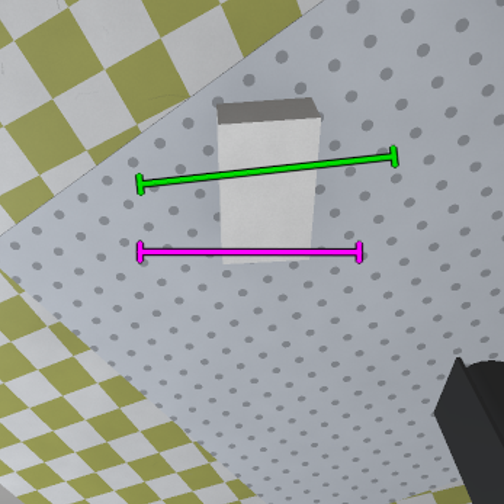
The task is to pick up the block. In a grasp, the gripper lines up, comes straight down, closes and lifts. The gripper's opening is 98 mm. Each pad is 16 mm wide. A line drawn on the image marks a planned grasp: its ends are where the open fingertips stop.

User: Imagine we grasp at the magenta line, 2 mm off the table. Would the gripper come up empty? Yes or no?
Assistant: Yes
